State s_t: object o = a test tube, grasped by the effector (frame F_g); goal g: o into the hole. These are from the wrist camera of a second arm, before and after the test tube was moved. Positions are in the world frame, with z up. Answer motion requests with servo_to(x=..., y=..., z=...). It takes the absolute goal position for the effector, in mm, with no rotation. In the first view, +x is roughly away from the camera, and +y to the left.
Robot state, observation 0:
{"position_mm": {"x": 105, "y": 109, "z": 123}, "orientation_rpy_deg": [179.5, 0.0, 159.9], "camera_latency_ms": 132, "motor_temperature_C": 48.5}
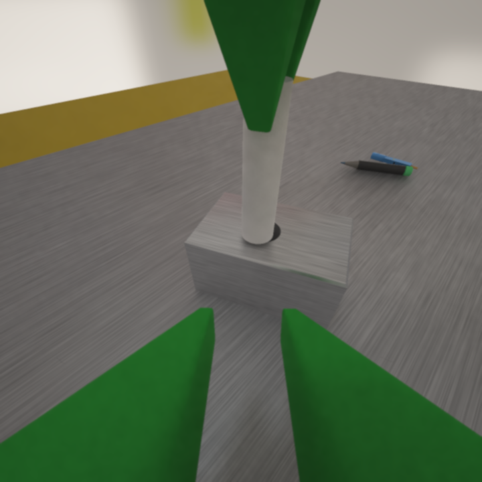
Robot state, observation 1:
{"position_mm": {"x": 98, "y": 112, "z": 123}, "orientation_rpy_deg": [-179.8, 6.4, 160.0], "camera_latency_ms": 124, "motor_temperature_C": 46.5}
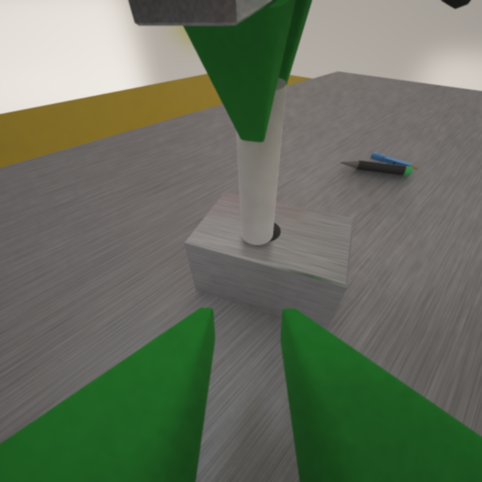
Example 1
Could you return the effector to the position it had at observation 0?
servo_to(x=105, y=109, z=123)
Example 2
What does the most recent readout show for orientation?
[-179.8, 6.4, 160.0]
